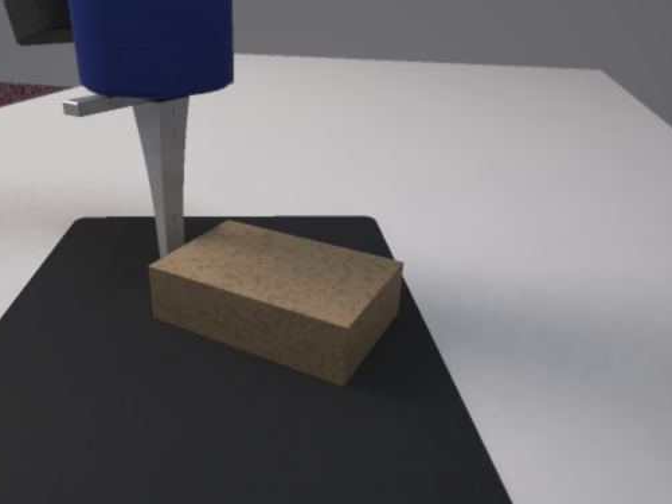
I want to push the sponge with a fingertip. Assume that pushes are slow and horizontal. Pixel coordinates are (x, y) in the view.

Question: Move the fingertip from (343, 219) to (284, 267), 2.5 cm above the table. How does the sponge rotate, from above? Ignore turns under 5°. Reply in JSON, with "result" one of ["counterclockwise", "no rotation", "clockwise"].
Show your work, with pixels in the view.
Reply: In the view, it goes mostly left.
The center of mass is at (276, 290). Projected to the push's height, it's at (276, 272).
The push's line passes through the center of mass.
Pushing left, through the center of mass, slides it with almost no turn.
Answer: {"result": "no rotation"}
